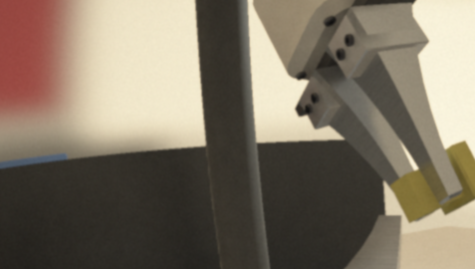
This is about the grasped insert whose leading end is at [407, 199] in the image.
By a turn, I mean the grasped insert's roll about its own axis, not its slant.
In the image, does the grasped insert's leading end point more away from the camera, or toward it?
Toward
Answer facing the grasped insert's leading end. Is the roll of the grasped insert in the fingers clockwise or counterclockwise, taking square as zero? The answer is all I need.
Clockwise
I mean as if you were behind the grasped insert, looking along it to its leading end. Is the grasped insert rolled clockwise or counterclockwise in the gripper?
Counterclockwise
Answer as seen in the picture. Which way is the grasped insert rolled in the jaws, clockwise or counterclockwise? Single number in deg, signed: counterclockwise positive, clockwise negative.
-3
